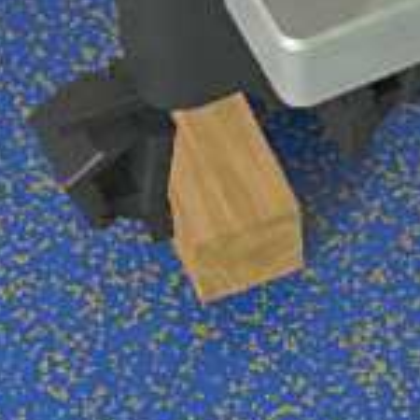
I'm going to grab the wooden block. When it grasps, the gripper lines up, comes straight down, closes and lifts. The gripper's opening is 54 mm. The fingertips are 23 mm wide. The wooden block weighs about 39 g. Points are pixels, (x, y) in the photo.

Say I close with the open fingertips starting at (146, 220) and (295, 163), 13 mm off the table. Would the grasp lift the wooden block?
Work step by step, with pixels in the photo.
Way in: clear.
The fingers overlap it by 21 mm from their tips.
Width at the pads: 36 mm
Once gripped, the pads press on it head-on.
Weight: about 39 g
Center of mass: (220, 196), 4 mm horizontally from the middle of where it's gripped
The pads can hold that.
Answer: Yes
